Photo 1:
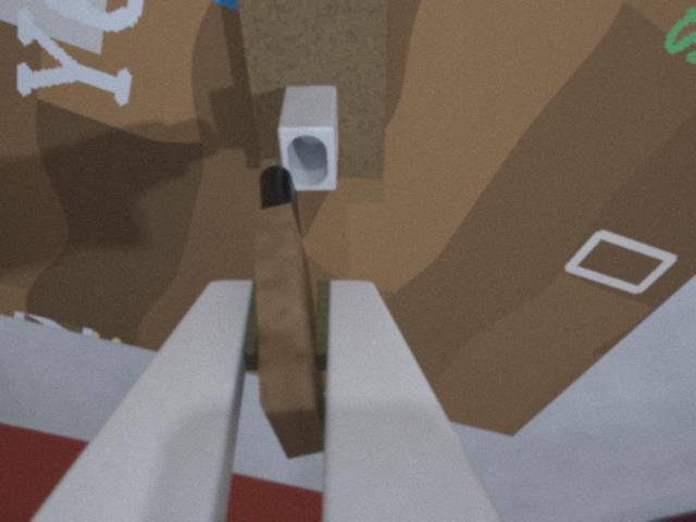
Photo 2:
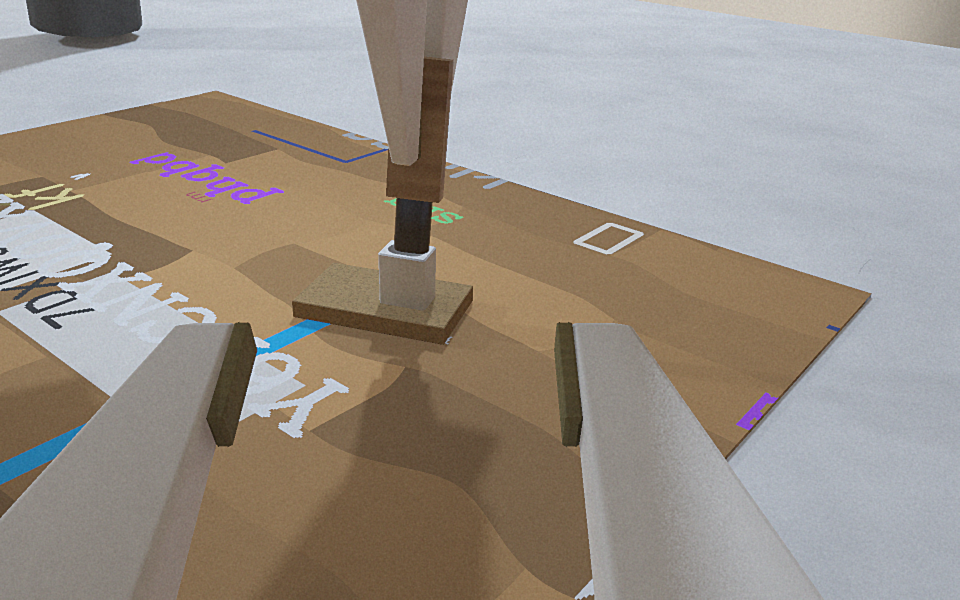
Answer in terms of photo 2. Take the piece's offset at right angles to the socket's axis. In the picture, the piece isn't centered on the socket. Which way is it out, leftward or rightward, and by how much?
Rightward, 1.1 mm
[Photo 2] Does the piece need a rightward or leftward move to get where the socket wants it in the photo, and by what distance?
Leftward, 1.1 mm
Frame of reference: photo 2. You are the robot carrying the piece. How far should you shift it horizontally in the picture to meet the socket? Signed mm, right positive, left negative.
-1.1 mm
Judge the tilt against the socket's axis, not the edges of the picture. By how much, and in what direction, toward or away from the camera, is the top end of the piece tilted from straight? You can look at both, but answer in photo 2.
7.5° away from the camera
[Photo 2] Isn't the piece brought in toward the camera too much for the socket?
Yes
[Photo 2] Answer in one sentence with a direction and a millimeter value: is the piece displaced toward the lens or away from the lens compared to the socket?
It is displaced 6.5 mm toward the lens.
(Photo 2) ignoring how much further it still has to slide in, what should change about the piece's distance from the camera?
make it farther
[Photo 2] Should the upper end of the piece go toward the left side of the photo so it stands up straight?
Yes
